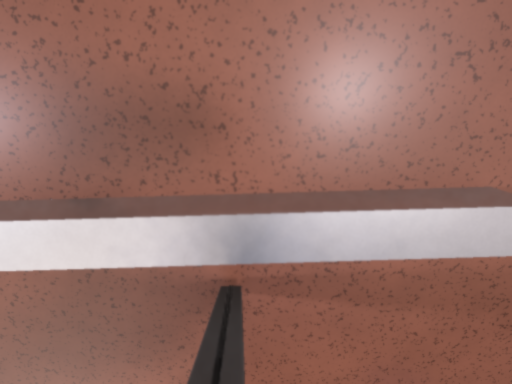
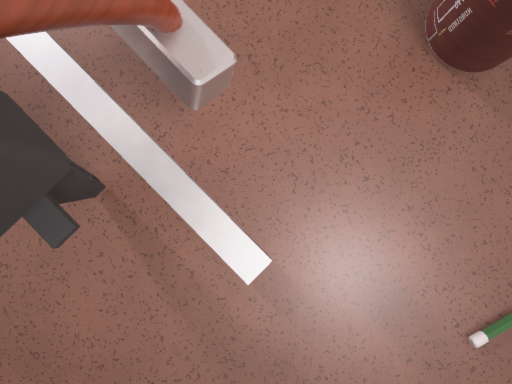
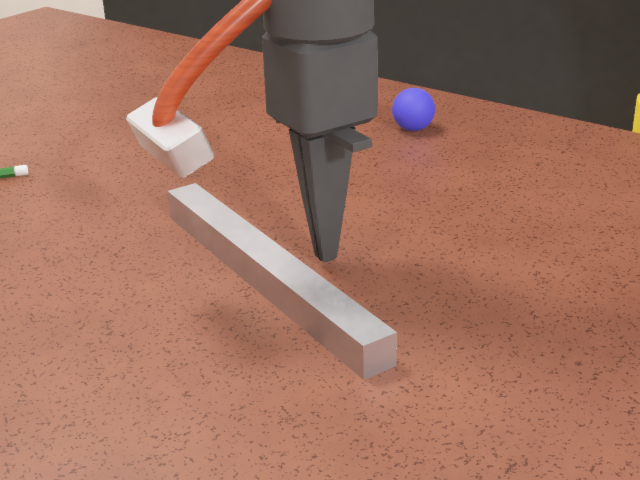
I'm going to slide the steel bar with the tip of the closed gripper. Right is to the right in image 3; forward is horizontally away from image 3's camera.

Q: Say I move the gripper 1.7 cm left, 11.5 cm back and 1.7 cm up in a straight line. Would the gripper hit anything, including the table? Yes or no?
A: Yes
